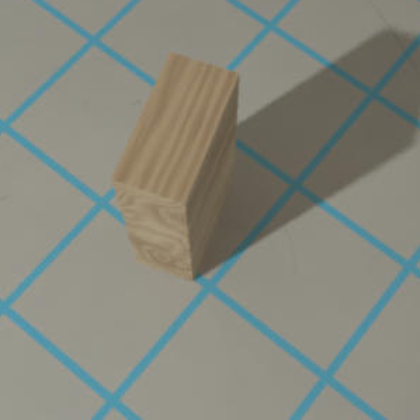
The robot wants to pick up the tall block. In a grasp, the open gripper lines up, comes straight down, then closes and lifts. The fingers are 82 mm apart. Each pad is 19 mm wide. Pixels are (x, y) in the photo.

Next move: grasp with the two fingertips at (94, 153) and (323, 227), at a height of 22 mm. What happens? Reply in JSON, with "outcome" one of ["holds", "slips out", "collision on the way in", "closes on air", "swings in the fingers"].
{"outcome": "holds"}
